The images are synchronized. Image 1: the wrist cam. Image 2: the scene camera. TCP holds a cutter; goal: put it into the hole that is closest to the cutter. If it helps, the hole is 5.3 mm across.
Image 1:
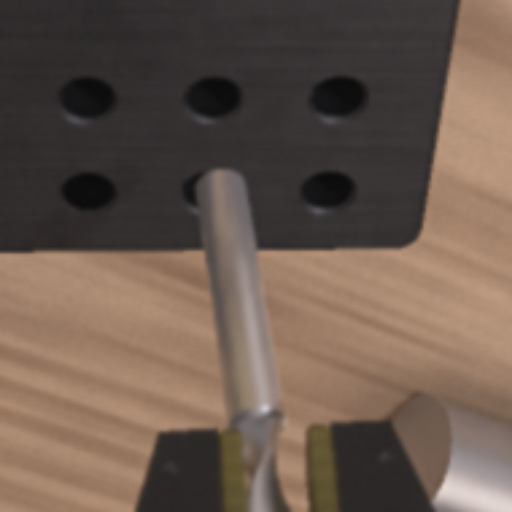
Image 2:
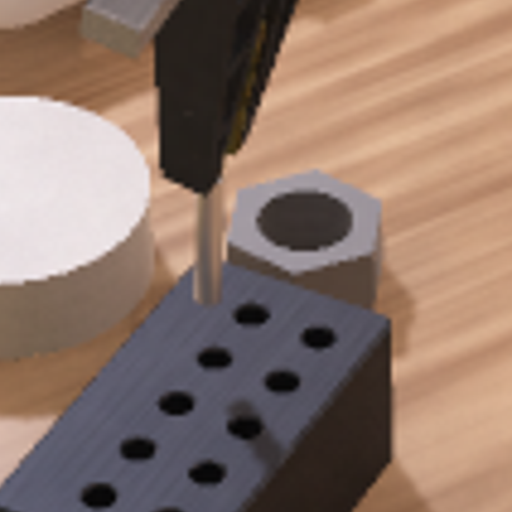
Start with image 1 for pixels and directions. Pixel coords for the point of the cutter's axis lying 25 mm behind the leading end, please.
(258, 432)

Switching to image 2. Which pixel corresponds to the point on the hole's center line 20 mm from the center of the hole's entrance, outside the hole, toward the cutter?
(209, 262)

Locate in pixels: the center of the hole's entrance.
(214, 358)

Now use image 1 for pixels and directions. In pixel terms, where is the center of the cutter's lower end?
(220, 183)

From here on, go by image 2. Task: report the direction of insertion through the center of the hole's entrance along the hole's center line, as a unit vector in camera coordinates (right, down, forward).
[-0.06, 0.68, 0.73]

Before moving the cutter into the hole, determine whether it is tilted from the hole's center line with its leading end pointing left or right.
left

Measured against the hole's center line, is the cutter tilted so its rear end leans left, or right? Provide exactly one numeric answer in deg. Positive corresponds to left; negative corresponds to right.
-3

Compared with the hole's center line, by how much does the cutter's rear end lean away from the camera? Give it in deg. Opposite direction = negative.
1

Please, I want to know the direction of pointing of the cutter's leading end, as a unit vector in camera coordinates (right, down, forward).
[-0.11, 0.70, 0.71]

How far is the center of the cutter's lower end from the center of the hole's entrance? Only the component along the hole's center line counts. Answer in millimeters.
12.2 mm

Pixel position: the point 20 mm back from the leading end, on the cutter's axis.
(209, 199)

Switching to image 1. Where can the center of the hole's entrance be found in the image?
(213, 100)

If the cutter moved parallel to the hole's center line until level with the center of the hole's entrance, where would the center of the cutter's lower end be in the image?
(211, 96)

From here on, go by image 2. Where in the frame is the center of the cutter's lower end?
(208, 300)

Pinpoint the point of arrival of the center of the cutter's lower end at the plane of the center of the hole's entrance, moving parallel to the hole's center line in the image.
(210, 358)

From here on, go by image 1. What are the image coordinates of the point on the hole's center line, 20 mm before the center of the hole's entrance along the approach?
(228, 254)
